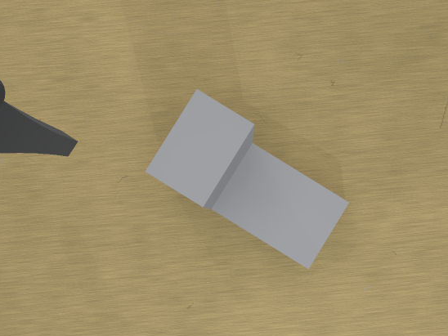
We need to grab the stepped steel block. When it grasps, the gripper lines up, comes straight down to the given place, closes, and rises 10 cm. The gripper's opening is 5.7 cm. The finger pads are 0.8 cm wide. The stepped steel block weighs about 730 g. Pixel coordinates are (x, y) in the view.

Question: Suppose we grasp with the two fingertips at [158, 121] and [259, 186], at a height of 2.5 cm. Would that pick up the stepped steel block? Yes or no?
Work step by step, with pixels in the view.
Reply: Way in: clear.
The fingers overlap it by 4.1 cm from their tips.
Width at the pads: 2.7 cm
Once gripped, the pads press on it head-on.
Weight: about 730 g
Center of mass: [225, 170], 1.1 cm horizontally from the middle of where it's gripped
The pads can hold that.
Answer: Yes
